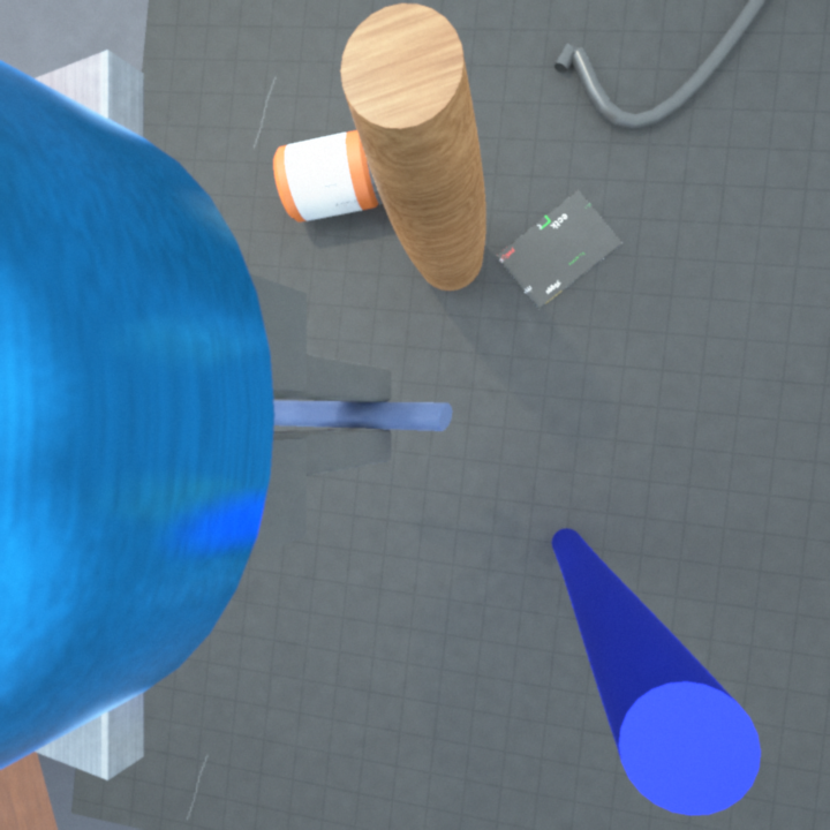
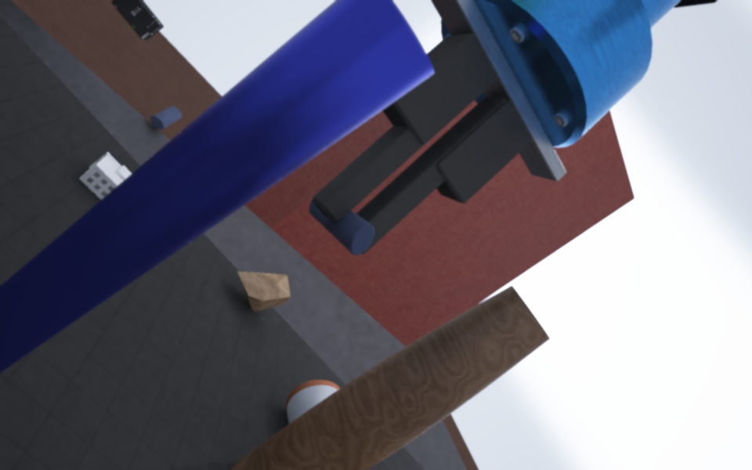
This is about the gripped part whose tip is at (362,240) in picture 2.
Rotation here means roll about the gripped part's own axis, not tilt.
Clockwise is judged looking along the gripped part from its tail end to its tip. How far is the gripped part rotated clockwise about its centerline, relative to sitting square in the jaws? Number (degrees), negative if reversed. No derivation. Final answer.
19
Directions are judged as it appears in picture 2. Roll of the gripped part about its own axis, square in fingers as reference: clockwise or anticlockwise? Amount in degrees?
anticlockwise, 19°
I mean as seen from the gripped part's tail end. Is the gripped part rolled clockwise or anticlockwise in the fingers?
clockwise
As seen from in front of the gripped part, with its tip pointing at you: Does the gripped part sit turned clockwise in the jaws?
no
